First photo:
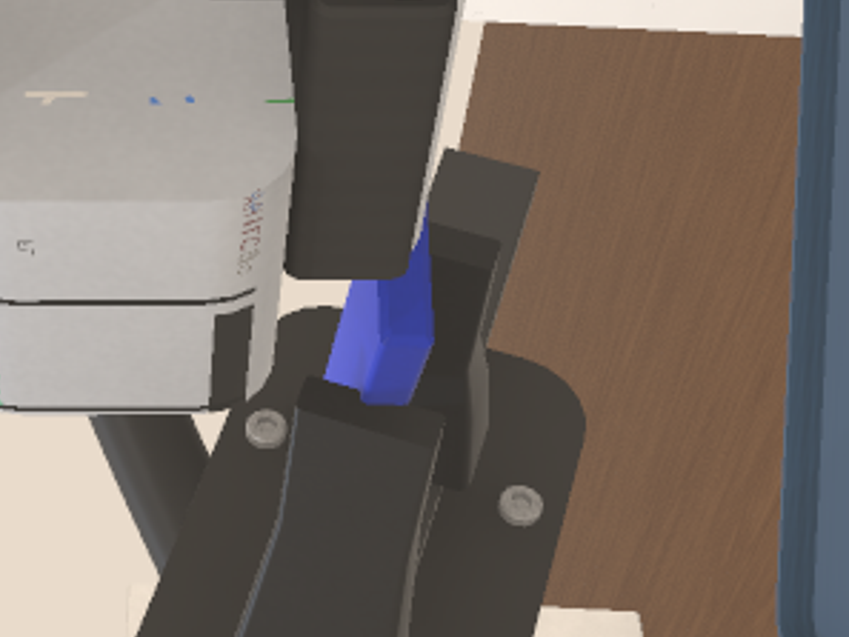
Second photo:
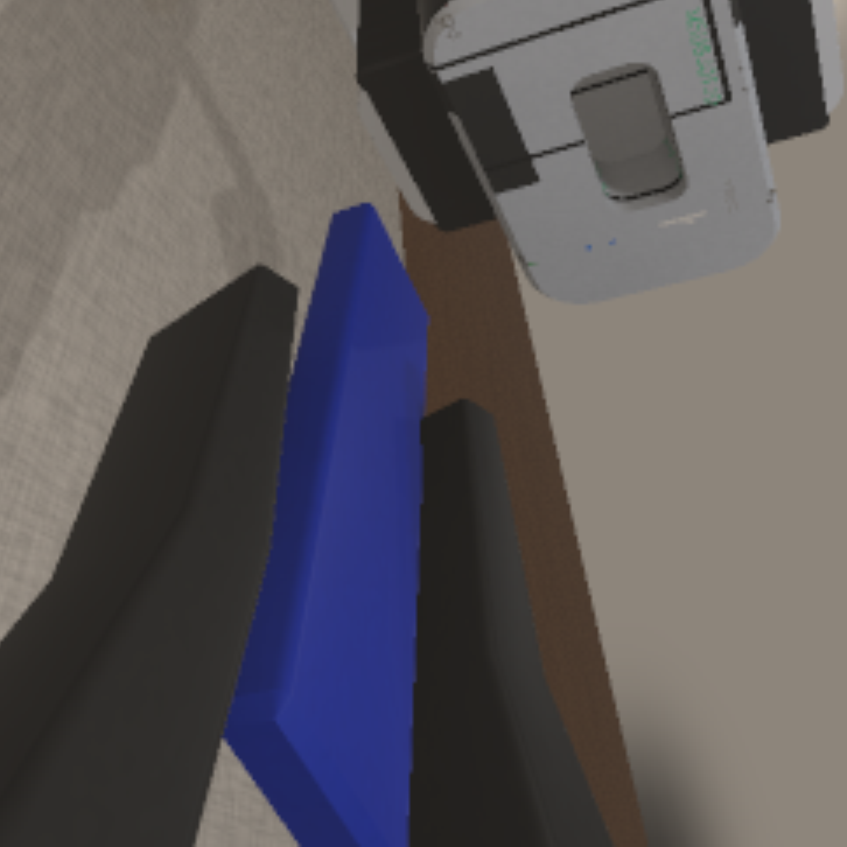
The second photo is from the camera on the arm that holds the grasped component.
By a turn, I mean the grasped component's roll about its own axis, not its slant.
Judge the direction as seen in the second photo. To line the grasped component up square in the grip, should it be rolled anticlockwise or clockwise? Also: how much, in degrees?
20° anticlockwise

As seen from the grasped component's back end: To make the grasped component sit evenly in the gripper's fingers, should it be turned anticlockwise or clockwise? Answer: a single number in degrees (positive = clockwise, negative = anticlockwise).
-20

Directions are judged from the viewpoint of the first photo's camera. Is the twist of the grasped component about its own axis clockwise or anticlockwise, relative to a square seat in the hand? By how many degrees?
20° anticlockwise
